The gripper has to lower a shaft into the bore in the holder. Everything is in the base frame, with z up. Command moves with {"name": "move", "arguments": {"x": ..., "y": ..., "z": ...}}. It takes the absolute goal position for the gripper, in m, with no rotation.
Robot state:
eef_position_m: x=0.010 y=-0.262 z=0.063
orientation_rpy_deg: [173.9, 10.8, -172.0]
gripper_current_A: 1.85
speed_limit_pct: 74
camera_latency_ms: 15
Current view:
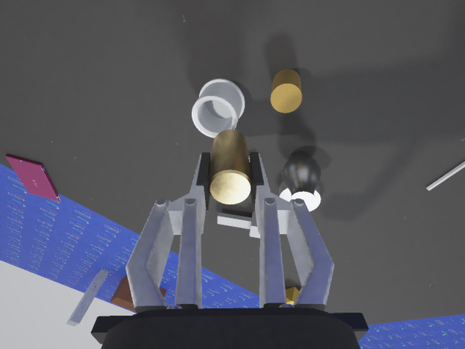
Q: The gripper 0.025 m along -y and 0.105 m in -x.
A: {"name": "move", "arguments": {"x": -0.095, "y": -0.287, "z": 0.063}}
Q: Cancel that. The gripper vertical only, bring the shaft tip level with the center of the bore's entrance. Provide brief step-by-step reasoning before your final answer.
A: Now at x=0.010 y=-0.262 z=0.063
Move by x=0.000 y=0.000 z=-0.005
x: 0.010 + 0.000 = 0.010
y: -0.262 + 0.000 = -0.262
z: 0.063 - 0.005 = 0.058
=> {"name": "move", "arguments": {"x": 0.010, "y": -0.262, "z": 0.058}}
